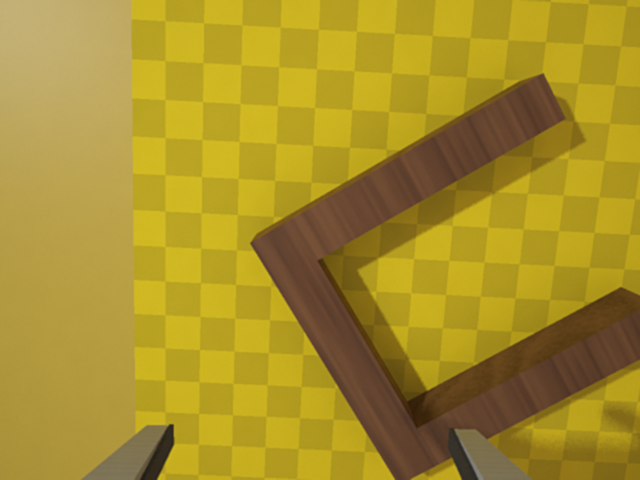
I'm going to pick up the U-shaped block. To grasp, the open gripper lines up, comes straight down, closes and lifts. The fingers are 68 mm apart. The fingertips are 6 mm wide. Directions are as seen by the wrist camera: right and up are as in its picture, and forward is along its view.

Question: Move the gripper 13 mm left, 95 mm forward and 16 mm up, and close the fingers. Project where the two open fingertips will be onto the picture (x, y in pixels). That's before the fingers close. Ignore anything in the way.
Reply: (205, 314) and (363, 317)

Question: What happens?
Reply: The fingers miss it, and close on air.

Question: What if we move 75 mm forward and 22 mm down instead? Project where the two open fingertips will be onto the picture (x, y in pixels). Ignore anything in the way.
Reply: (227, 418) and (401, 421)

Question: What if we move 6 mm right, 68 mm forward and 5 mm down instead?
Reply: (240, 379) and (420, 382)

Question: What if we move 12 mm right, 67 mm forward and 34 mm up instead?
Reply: (256, 278) and (436, 281)

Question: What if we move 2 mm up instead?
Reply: (174, 424) and (448, 427)

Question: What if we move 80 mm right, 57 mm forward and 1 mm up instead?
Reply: (443, 372) and (632, 375)

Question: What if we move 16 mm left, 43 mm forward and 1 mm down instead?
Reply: (160, 389) and (366, 392)

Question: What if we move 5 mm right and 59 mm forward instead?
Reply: (233, 373) and (421, 376)

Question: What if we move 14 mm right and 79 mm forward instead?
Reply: (263, 360) and (434, 363)
